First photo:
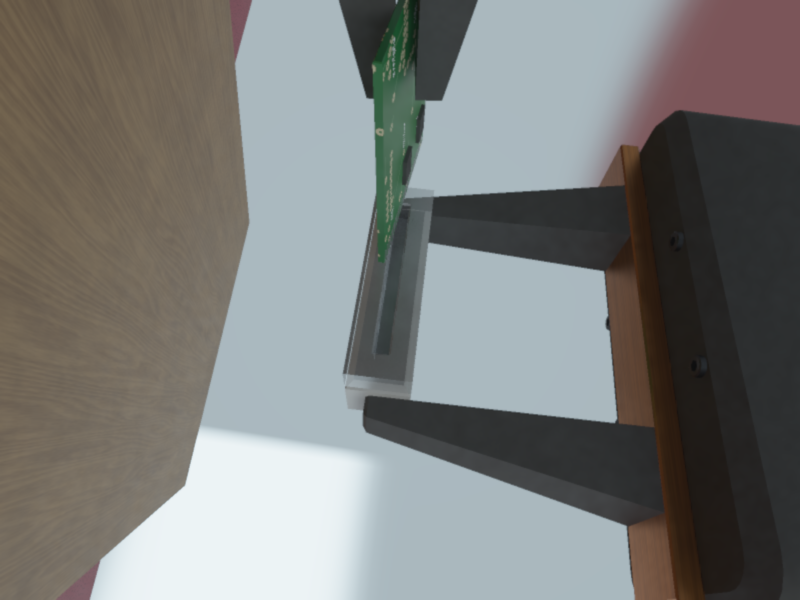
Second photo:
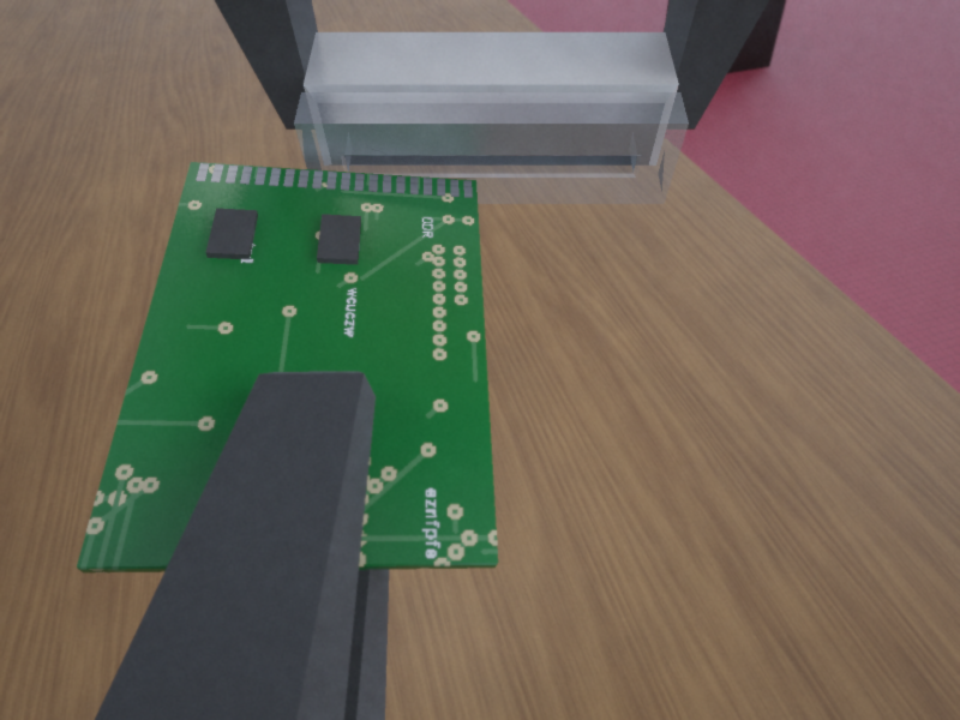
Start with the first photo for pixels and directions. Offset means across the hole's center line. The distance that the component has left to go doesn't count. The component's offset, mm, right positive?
1.4 mm

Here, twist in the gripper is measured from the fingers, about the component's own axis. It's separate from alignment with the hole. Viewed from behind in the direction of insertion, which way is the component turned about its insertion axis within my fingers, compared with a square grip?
Clockwise

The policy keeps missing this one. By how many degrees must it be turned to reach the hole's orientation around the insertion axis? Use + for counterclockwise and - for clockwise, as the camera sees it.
7°

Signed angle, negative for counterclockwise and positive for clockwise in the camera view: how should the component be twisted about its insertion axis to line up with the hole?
-7°

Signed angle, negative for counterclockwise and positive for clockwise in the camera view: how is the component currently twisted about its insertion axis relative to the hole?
7°

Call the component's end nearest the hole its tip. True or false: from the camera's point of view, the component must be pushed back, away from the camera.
False

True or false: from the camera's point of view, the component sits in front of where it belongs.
False

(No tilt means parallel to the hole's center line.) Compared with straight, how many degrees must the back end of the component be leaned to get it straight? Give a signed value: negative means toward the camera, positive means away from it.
+3°

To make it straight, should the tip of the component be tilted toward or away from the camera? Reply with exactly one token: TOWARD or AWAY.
TOWARD
